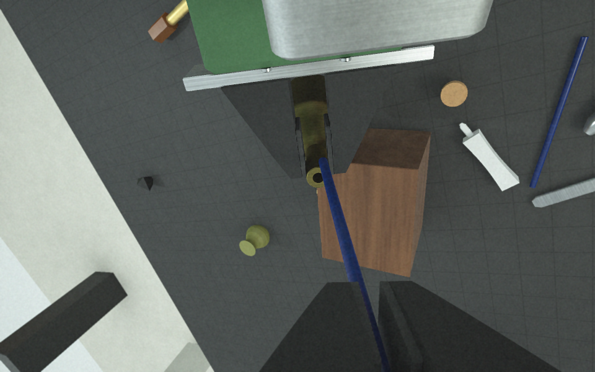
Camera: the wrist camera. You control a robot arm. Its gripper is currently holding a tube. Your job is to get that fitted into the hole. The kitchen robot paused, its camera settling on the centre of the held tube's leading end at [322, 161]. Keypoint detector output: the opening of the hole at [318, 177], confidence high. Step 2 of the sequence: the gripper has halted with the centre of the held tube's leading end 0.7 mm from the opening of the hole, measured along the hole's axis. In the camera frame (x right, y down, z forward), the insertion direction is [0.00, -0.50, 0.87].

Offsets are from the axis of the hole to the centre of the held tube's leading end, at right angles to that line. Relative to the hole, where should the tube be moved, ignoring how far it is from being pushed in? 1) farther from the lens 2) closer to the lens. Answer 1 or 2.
1

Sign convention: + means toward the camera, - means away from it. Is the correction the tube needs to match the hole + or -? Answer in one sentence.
The correction is -.

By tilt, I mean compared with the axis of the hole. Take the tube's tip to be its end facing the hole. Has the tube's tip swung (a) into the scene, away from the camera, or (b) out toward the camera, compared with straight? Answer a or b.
b

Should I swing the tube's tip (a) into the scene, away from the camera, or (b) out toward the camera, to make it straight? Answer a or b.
a

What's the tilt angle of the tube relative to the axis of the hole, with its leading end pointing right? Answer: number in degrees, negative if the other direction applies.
-4

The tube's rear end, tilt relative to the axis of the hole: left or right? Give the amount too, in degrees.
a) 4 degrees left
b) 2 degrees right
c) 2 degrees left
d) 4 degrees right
d

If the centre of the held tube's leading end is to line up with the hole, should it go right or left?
Left

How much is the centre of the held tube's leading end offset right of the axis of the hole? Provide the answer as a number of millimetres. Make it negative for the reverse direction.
3.3
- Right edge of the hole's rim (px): [324, 177]
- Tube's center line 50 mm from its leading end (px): [339, 222]
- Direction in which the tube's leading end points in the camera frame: [-0.07, -0.53, 0.84]
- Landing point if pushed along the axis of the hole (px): [322, 160]
